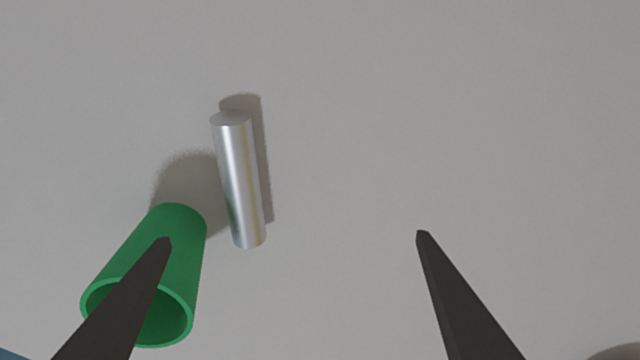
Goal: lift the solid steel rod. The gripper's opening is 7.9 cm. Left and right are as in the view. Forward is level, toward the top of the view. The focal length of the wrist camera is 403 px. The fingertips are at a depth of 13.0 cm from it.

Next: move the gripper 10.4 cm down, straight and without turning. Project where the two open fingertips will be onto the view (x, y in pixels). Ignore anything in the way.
[228, 109] and [375, 105]

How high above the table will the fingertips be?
3.9 cm

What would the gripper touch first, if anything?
Nothing

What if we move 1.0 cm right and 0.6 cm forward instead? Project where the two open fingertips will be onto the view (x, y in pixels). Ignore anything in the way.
[197, 226] and [449, 220]

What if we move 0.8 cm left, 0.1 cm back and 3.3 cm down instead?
[176, 187] and [378, 181]

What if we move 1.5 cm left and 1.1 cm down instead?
[136, 220] and [365, 214]

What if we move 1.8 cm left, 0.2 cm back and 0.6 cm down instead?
[124, 233] and [359, 227]

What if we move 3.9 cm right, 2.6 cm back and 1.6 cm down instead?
[297, 263] and [499, 258]

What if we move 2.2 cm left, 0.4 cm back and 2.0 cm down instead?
[127, 213] and [342, 207]

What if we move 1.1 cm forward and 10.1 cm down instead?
[224, 92] and [378, 87]

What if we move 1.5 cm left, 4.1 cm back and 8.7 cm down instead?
[206, 190] and [347, 186]
